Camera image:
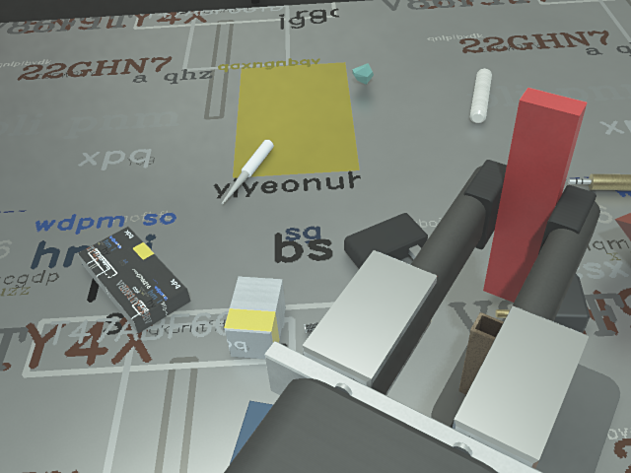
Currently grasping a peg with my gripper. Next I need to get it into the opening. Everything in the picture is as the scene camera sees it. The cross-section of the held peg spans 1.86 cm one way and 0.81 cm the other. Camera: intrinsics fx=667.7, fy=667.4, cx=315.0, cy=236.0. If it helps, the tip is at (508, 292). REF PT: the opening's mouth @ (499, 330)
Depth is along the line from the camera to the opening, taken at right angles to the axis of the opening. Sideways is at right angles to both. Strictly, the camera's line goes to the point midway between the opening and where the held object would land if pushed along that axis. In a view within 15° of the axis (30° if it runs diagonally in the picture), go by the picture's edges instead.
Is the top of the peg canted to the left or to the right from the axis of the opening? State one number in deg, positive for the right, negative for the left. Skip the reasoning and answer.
0

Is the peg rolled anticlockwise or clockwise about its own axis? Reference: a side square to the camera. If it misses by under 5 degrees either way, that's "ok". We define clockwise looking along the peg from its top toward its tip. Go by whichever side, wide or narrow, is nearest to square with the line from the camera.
clockwise

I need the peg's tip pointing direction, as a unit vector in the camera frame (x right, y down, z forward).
[0.05, 0.71, 0.70]

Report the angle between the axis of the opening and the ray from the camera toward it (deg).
39

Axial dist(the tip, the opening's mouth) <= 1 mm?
no

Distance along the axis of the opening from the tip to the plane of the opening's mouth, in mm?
25.4 mm

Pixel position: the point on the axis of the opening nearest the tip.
(508, 292)

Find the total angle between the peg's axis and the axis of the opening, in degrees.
0
